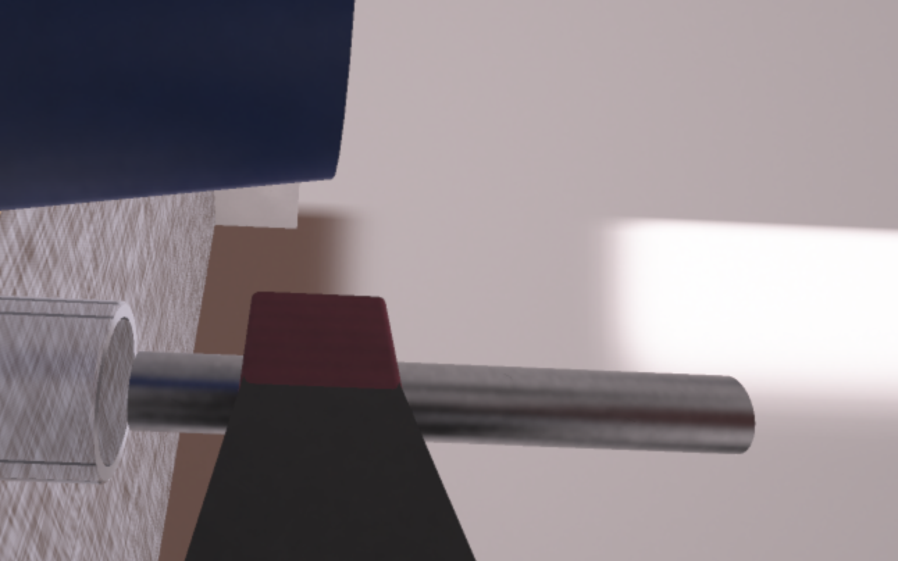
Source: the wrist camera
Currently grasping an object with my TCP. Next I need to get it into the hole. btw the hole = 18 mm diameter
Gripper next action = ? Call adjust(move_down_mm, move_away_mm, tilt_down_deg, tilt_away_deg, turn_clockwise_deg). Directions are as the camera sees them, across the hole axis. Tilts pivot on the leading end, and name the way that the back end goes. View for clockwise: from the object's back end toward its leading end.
adjust(0.0, 0.0, 0, 0, 0)
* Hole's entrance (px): x=118, y=389
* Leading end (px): x=136, y=390
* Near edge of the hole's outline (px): x=100, y=388
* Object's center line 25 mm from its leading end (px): x=335, y=398
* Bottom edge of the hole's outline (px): x=109, y=466
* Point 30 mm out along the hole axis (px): x=356, y=399
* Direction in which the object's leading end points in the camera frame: [-1.00, -0.05, -0.02]
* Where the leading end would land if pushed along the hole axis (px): x=118, y=389
